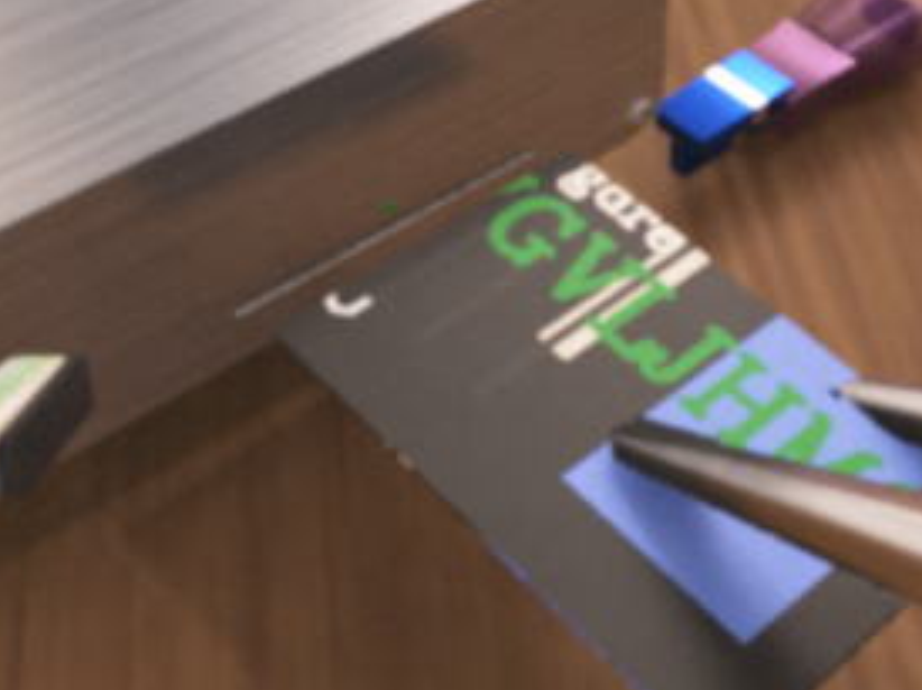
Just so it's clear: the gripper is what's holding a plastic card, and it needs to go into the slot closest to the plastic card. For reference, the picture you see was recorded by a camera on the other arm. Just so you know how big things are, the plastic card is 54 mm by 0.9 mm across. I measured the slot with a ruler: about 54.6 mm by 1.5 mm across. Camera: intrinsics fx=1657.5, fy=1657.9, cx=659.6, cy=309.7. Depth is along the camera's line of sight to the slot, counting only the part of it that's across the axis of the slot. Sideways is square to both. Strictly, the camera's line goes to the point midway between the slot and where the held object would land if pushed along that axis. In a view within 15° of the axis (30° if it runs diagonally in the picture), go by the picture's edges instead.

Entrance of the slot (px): [392, 225]
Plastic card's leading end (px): [428, 236]
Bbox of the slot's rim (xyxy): [240, 146, 530, 311]
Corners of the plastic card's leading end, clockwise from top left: [280, 325], [561, 152], [561, 156], [281, 330]
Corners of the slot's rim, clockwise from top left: [240, 304], [530, 146], [530, 153], [242, 311]
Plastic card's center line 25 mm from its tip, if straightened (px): [536, 337]
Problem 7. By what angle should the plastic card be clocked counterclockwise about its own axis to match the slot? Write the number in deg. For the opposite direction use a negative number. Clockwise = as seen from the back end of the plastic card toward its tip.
0
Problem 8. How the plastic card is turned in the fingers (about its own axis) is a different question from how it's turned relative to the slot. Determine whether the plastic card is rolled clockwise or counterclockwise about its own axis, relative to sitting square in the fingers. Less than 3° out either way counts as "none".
Counterclockwise
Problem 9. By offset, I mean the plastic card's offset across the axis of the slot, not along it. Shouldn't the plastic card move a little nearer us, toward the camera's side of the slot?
No
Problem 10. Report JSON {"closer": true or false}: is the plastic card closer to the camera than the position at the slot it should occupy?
{"closer": true}
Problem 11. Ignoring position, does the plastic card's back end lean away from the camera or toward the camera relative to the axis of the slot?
Away
